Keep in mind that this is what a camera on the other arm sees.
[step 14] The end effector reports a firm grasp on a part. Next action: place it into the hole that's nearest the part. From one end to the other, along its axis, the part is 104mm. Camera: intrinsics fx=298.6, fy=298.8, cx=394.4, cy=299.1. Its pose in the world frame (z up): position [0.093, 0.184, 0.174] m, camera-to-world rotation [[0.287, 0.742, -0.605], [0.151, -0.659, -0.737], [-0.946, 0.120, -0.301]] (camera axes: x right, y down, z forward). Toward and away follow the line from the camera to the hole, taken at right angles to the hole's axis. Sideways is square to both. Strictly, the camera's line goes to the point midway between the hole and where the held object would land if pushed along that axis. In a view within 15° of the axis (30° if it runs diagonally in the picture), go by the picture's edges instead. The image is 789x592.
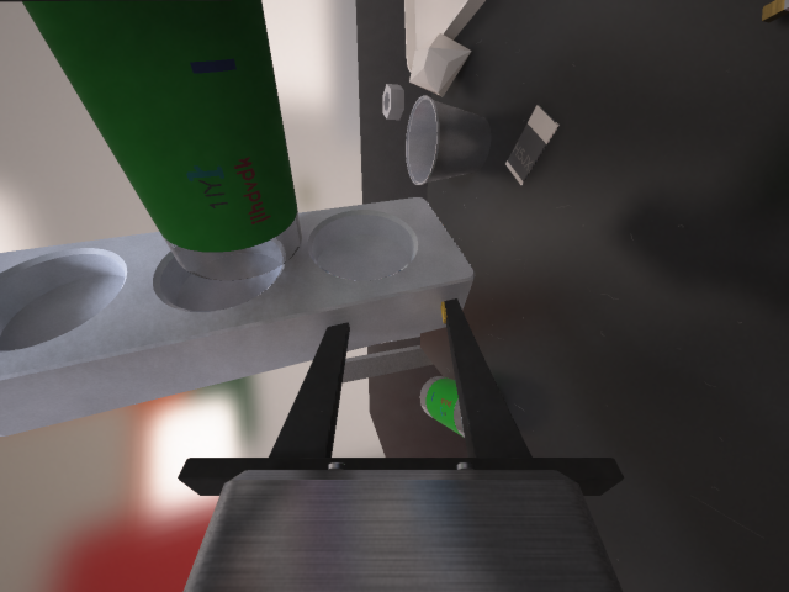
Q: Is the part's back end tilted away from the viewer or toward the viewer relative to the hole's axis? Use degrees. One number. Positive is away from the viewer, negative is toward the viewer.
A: 0.1

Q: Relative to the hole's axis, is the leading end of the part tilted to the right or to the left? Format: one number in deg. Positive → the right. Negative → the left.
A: -2.8

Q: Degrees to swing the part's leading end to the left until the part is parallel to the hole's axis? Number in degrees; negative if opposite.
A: -2.8

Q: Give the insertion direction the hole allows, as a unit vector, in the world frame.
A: [0.00, -0.99, -0.11]

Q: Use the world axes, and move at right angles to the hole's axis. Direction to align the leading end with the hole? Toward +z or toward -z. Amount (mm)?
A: +z, 12 mm
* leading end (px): (243, 243)
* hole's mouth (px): (222, 264)
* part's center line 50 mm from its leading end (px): (196, 114)
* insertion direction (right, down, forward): [-0.05, 0.64, 0.76]
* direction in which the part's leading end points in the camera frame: [-0.09, 0.66, 0.74]
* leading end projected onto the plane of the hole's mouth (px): (251, 261)
